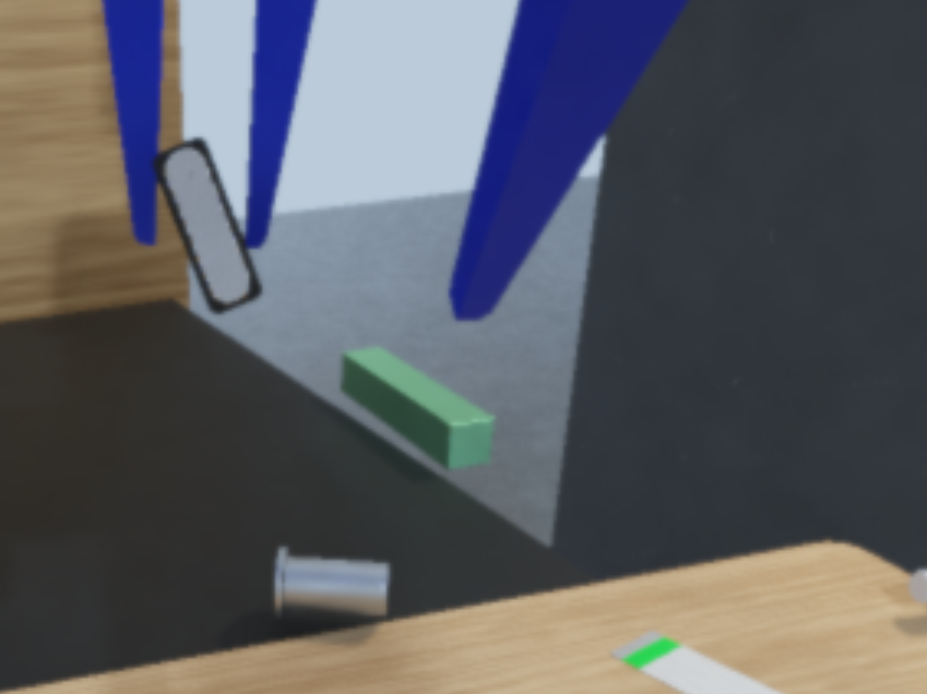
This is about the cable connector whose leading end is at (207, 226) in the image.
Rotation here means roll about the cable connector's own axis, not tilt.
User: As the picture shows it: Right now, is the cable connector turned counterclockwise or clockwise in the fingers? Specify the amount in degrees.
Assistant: 24 degrees counterclockwise
